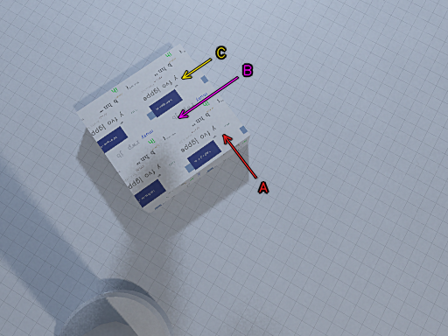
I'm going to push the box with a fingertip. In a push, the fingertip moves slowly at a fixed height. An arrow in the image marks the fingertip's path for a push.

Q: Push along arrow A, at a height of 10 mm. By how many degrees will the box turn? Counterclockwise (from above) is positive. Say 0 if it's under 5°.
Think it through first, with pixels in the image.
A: The push goes from (255, 177) to (224, 135).
In the image, it goes mostly up.
The center of mass is at (165, 128).
The push's line passes right of the center of mass.
Pushing up, right of the center of mass, turns it counterclockwise.
Answer: 13
